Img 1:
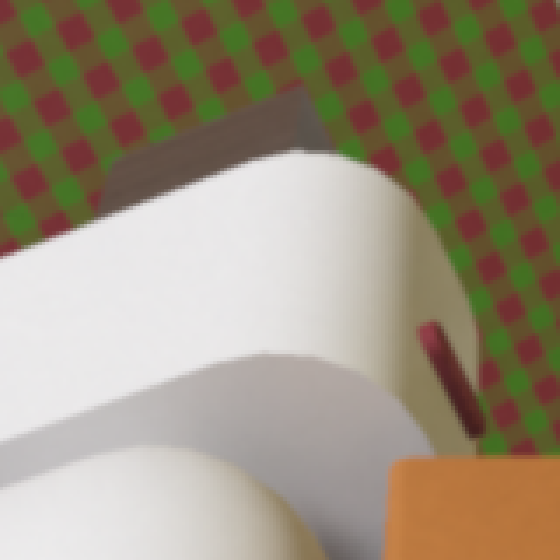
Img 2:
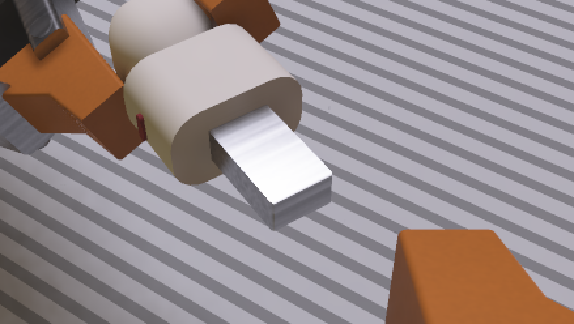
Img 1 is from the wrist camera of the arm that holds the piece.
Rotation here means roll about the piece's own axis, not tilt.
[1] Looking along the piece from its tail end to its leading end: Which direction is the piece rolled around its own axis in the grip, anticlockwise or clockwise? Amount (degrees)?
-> anticlockwise, 23°
